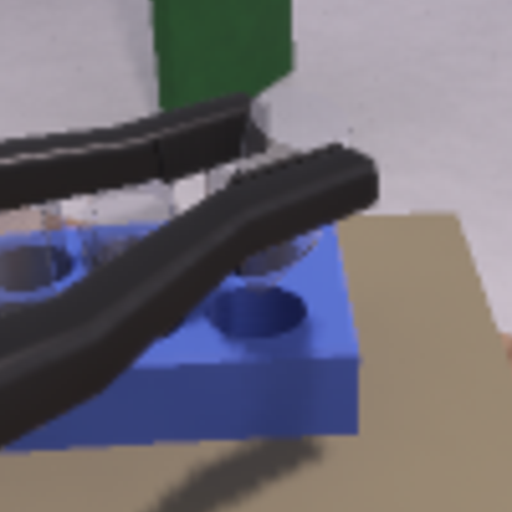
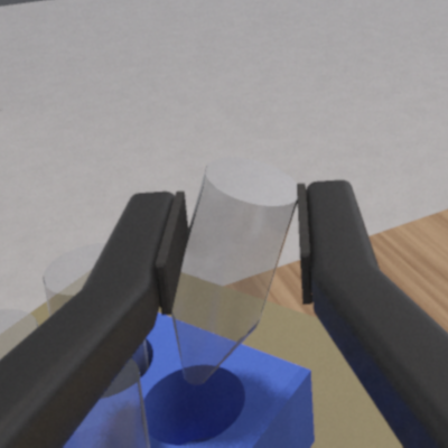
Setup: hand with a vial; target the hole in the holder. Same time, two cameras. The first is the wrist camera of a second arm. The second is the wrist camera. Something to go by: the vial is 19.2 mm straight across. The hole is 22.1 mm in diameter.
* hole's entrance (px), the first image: (256, 311)
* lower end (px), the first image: (256, 286)
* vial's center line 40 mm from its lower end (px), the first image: (294, 144)
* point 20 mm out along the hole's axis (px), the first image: (252, 230)
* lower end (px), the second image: (194, 376)
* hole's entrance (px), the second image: (193, 402)
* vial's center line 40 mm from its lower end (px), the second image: (244, 209)
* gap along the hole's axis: 7 mm
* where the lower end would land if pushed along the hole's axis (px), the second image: (197, 402)
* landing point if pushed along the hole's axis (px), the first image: (258, 313)

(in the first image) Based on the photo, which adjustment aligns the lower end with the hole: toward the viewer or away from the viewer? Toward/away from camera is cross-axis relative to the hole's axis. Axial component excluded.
away

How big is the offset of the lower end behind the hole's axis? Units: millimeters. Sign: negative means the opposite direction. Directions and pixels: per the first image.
-1

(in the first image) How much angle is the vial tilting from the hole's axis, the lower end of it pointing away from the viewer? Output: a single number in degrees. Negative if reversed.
15

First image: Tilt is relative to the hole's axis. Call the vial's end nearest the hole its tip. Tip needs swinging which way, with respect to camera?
Toward the camera.
